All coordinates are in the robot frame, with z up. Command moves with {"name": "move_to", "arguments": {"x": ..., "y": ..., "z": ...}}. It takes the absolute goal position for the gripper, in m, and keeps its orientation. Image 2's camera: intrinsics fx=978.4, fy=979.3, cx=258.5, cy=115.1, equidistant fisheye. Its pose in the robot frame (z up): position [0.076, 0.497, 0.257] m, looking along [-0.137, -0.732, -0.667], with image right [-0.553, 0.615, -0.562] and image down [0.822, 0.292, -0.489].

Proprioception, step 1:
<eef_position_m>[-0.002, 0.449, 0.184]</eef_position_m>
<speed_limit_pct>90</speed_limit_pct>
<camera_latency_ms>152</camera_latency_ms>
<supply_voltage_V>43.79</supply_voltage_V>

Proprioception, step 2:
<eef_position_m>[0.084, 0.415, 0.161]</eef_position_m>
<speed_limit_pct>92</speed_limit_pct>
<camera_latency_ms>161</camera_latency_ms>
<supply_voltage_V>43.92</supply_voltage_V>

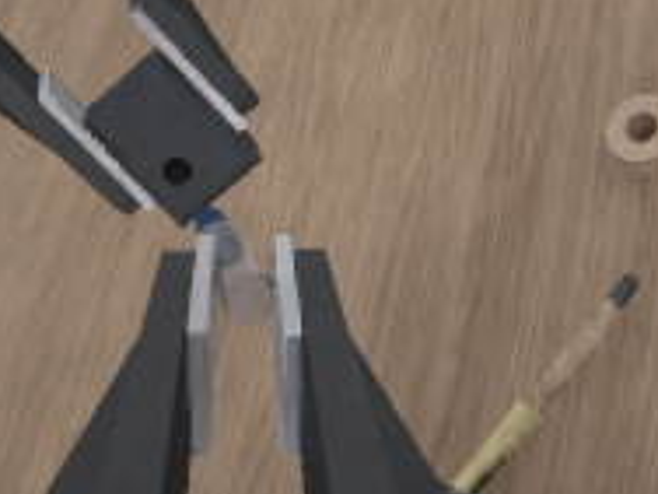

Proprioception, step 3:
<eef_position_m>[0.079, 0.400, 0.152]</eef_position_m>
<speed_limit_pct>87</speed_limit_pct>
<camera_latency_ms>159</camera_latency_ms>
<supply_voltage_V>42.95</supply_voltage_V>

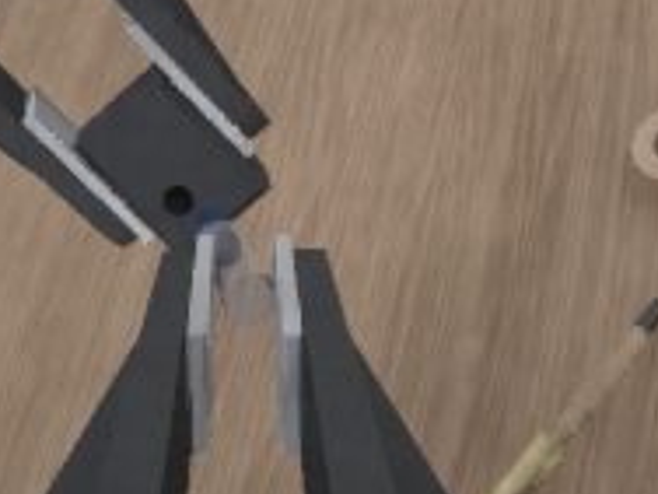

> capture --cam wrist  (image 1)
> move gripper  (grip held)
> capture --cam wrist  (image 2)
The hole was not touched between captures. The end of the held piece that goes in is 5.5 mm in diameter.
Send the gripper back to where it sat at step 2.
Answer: {"name": "move_to", "arguments": {"x": 0.084, "y": 0.415, "z": 0.161}}

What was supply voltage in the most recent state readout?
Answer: 42.95 V

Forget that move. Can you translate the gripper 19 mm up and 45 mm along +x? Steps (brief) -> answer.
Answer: Now at [0.079, 0.400, 0.152]
Move by [0.045, 0.000, 0.019]
x: 0.079 + 0.045 = 0.124
y: 0.400 + 0.000 = 0.400
z: 0.152 + 0.019 = 0.171
=> {"name": "move_to", "arguments": {"x": 0.124, "y": 0.400, "z": 0.171}}
